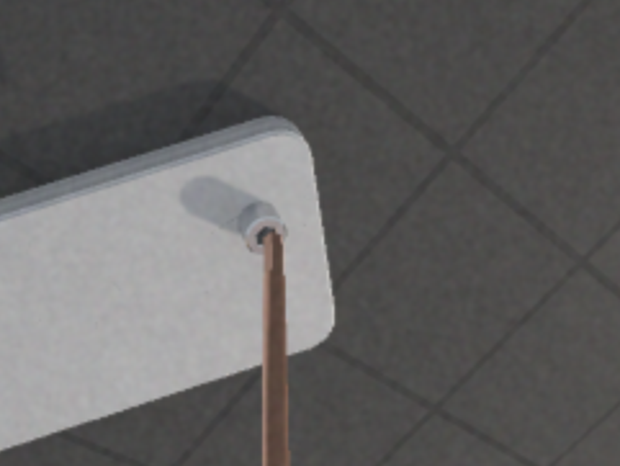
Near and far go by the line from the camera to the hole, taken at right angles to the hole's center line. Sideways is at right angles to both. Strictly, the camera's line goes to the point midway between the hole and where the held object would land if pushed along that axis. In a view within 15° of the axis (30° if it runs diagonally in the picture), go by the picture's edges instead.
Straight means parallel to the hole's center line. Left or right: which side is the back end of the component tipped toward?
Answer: Left
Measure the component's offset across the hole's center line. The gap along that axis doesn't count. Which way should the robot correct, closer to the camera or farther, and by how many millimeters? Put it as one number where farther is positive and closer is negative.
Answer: +4 mm
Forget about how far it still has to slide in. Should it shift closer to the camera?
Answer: No
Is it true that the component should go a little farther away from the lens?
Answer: Yes
